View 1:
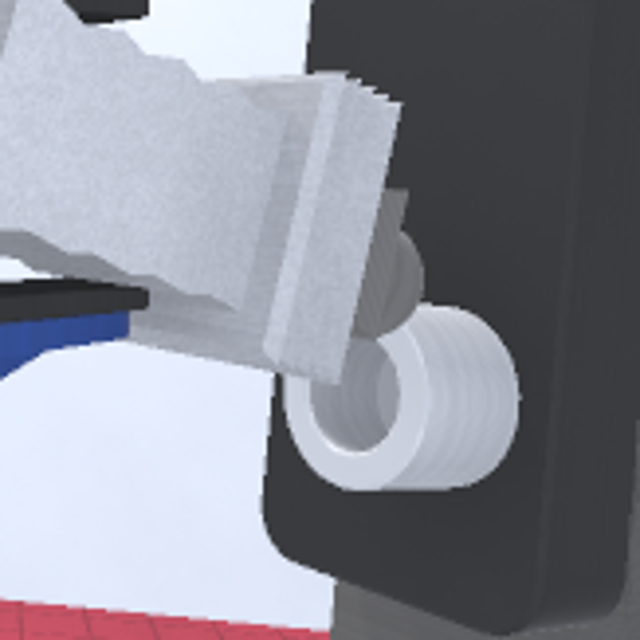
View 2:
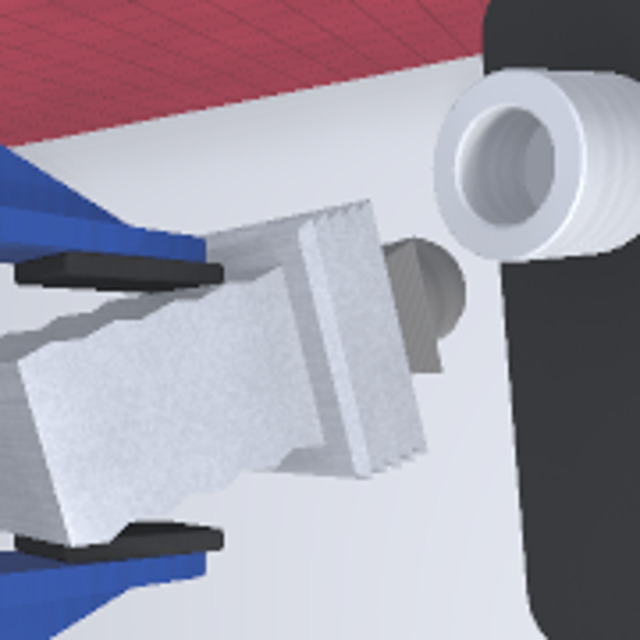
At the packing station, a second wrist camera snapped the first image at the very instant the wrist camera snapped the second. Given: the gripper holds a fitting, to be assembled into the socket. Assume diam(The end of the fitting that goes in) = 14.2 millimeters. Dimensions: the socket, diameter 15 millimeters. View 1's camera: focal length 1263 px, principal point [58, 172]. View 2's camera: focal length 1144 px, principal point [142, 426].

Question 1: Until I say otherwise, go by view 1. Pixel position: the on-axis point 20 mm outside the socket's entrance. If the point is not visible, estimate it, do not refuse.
[235, 388]

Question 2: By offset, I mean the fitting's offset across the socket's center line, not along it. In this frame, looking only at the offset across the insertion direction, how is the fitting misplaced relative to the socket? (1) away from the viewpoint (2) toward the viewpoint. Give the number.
2

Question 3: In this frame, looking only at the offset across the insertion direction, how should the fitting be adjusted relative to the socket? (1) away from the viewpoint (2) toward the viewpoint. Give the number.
1

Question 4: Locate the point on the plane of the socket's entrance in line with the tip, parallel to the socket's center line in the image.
[413, 289]

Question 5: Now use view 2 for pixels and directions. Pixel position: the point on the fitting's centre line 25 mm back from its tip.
[291, 338]

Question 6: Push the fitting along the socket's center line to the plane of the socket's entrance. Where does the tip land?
[460, 282]

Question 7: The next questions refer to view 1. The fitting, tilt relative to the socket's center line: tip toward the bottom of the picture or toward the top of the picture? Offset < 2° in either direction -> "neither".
Down

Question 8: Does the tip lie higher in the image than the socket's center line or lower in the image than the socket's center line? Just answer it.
Higher

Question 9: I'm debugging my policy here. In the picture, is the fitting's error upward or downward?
Upward

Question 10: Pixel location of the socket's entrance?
[350, 392]

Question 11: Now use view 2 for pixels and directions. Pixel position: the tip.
[430, 286]

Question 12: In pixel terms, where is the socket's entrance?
[502, 167]

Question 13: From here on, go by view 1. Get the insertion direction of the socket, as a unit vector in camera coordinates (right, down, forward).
[0.82, 0.12, 0.56]

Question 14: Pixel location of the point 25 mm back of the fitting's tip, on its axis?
[238, 228]

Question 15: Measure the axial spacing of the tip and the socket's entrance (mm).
5.9 mm

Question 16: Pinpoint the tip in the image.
[381, 286]

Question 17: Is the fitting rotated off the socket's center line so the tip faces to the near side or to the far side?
Far side

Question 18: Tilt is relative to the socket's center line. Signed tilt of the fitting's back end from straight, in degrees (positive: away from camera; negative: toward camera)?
-2°
